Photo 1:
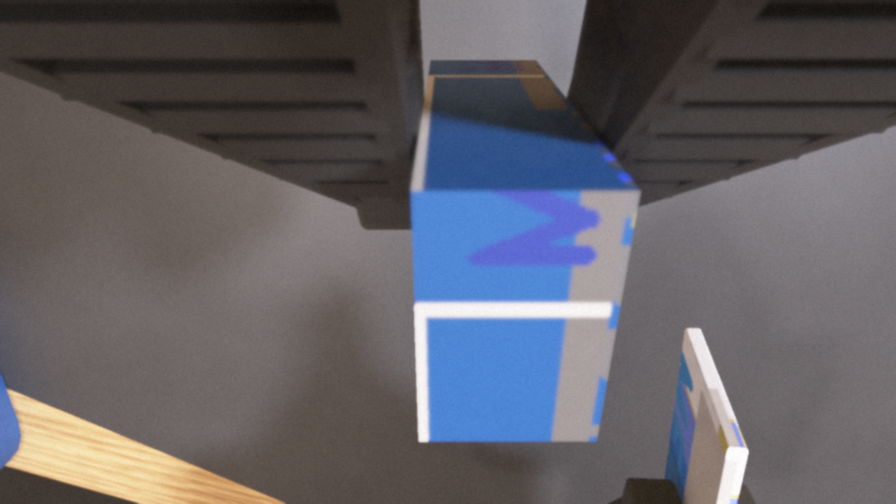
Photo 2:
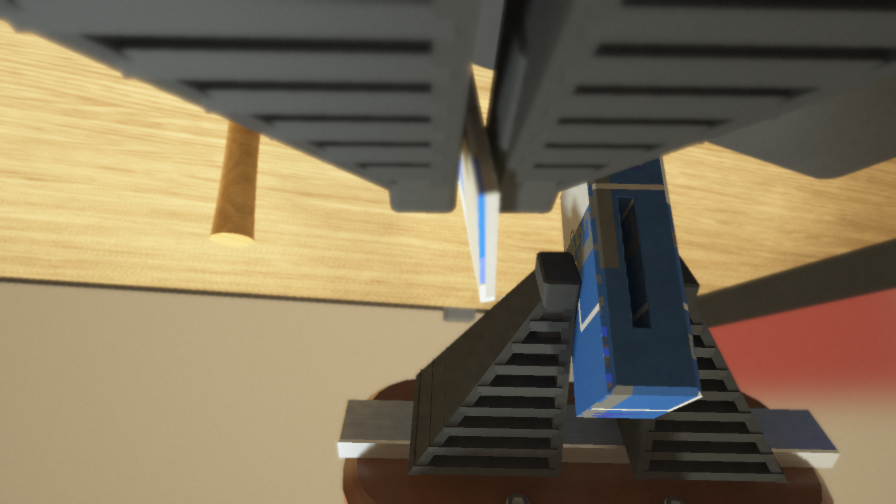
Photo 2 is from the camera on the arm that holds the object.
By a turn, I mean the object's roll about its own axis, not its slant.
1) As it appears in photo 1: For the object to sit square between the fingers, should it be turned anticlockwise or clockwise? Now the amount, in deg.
Anticlockwise, 8°
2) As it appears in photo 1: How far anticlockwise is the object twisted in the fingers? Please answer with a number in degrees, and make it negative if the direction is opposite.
-8
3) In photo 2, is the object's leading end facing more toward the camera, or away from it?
Away
